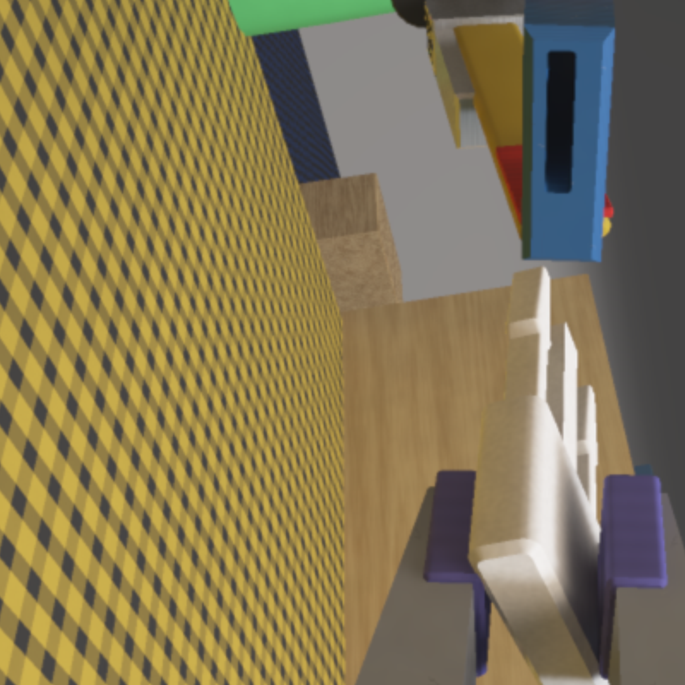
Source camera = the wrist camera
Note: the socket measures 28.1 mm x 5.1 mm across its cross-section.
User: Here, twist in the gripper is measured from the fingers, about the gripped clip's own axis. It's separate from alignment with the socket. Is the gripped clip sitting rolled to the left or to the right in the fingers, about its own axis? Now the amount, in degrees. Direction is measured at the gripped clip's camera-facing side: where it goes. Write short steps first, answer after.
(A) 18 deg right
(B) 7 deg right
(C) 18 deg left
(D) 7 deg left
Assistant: Across its tip, its midline runs from [540, 342] to [571, 335]
Square in the fingers, that would run from [539, 338] to [571, 339]
So it's rolled about 18° to the left
Answer: C

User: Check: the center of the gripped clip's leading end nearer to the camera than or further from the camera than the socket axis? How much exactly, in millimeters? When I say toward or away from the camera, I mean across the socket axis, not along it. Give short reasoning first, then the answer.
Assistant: Tip at [555, 338], socket at [559, 125]
Gap along the axis ≈ 59.5 mm
Pushed straight in, it lands at [560, 135]
Its miss has a component of 9.9 px further from the camera
Scale that way ≈ 5.03 px/mm
Offset = 9.9 / 5.03 = 2.0 mm
Answer: 2.0 mm further

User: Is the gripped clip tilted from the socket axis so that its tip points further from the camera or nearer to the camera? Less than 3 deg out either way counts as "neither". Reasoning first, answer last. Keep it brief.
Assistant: If it were straight, the gripped clip would be seen about 38° from end-on
It's seen about 40° from end-on
Its rear end leans 40 - 38 = 2° further from the camera, so its tip points nearer to the camera
Answer: neither

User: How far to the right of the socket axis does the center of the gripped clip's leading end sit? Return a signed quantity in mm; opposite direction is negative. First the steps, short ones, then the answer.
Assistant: Tip at [555, 338], socket at [559, 125]
Gap along the axis ≈ 59.5 mm
Pushed straight in, it lands at [560, 135]
Its miss has a component of 1.1 px to the right
Scale that way ≈ 5.55 px/mm
Offset = 1.1 / 5.55 = 0.2 mm
Answer: 0.2

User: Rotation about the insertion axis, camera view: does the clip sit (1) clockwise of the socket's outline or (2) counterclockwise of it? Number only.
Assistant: 2

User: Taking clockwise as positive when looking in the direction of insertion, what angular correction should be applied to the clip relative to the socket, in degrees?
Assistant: 18°

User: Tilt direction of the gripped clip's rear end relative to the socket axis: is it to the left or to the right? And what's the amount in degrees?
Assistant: 0 deg

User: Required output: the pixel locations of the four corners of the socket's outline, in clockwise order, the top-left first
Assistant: [547, 50], [576, 51], [571, 193], [544, 192]

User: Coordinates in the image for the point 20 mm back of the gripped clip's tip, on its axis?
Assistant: [552, 441]

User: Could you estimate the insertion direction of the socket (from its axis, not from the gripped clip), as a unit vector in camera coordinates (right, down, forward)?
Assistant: [0.01, -0.63, 0.77]

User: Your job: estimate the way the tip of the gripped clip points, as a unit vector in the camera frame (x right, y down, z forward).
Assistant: [0.01, -0.66, 0.75]

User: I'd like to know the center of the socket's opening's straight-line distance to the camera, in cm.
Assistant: 20.2 cm

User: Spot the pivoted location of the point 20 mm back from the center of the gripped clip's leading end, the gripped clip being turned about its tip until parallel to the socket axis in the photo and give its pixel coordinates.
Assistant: [553, 437]
